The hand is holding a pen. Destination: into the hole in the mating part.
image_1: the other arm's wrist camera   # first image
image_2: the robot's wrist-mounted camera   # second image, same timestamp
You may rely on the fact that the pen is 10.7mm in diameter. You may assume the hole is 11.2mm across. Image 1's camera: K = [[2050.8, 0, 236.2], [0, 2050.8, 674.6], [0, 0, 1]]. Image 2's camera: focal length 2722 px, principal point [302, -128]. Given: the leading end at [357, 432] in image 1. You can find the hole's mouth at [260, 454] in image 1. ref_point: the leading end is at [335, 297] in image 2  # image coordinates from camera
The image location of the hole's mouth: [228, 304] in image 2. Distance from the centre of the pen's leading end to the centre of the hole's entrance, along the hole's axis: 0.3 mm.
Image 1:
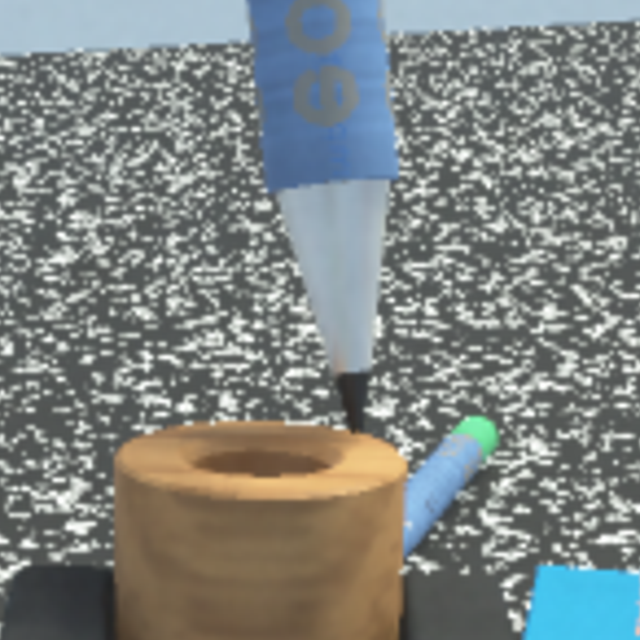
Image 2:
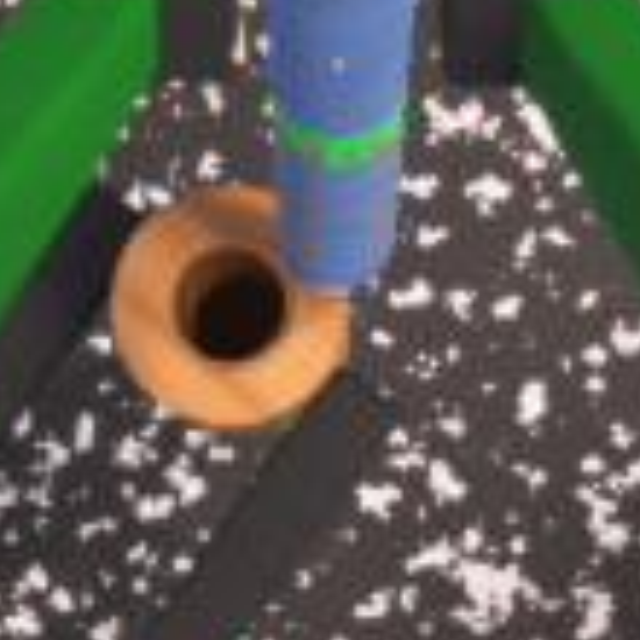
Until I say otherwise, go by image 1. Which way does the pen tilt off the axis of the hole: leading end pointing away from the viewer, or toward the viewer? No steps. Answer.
toward
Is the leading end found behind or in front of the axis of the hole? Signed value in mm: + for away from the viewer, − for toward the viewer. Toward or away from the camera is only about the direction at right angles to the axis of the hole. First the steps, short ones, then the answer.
Leading end at [357, 432], hole at [260, 454]
Gap along the axis ≈ 0.3 mm
Pushed straight in, it lands at [357, 435]
Its miss has a component of 21.3 px away from the viewer
Scale that way ≈ 3.1 px/mm
Offset = 21.3 / 3.1 = 6.9 mm
So: 6.9
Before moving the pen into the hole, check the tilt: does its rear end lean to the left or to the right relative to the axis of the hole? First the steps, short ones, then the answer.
Leading end at [357, 432]
20 mm back along its center line: [332, 183]
If it were straight, that would be at [367, 183]
The difference has a component of 33.6 px to the left
At about 12.63 px/mm, that's 33.6 / 12.63 = 2.7 mm
Its rear end leans asin(2.7 / 20) = 8° that way, so its leading end points to the right
So: left
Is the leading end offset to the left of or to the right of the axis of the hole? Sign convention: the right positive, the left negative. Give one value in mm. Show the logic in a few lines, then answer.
Leading end at [357, 432], hole at [260, 454]
Gap along the axis ≈ 0.3 mm
Pushed straight in, it lands at [357, 435]
Its miss has a component of 95.7 px to the right
Scale that way ≈ 12.45 px/mm
Offset = 95.7 / 12.45 = 7.7 mm
So: 7.7
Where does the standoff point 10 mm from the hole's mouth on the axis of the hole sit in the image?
[263, 328]
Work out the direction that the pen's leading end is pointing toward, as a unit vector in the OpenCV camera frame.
[0.11, 0.98, 0.16]
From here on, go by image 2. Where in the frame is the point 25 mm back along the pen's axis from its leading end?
[336, 212]
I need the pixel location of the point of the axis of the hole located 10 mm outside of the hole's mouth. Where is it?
[223, 297]
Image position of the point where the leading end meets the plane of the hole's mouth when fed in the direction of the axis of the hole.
[335, 297]
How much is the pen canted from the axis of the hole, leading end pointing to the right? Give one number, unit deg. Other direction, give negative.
-1
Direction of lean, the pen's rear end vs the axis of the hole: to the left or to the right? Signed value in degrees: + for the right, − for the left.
1
